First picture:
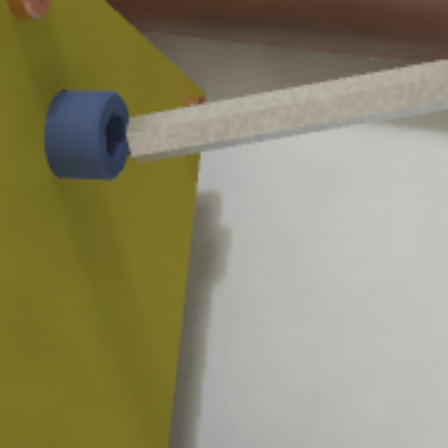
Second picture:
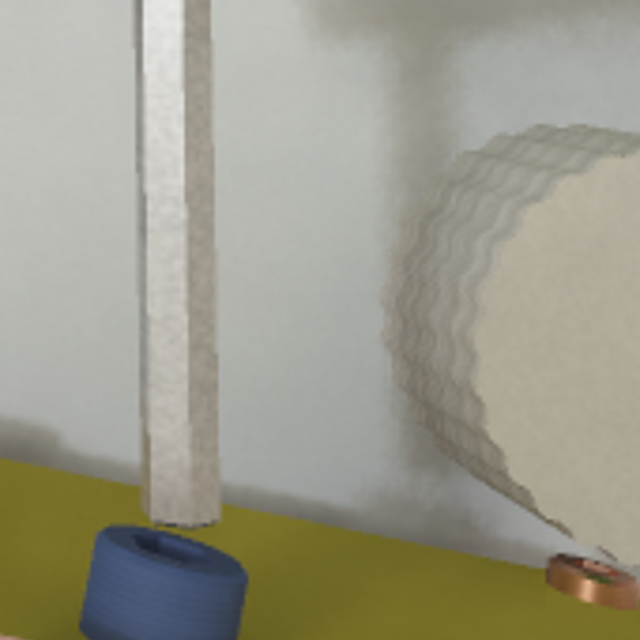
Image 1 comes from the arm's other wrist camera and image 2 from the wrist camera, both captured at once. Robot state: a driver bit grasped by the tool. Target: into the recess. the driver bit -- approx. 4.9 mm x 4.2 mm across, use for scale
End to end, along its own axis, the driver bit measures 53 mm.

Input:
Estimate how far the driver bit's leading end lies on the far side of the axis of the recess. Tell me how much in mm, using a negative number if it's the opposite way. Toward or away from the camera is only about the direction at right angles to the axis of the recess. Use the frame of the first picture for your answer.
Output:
0.5

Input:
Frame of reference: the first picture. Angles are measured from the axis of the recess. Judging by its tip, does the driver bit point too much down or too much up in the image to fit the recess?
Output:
down

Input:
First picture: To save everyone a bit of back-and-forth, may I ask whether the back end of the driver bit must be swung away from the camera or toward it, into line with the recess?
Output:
Toward

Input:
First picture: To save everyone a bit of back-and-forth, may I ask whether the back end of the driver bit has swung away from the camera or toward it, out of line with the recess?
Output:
Away
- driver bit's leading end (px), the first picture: (132, 140)
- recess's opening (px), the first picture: (115, 135)
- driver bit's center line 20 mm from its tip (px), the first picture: (318, 107)
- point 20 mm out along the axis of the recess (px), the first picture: (301, 140)
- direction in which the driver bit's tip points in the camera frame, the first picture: [-0.96, 0.18, 0.23]
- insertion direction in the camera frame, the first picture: [-0.96, -0.02, 0.29]
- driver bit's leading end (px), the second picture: (180, 519)
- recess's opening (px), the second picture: (172, 549)
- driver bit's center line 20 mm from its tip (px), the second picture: (175, 191)
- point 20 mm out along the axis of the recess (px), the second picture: (232, 225)
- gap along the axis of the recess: 1.7 mm
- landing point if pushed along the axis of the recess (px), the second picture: (175, 547)
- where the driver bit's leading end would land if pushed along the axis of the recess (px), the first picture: (116, 140)
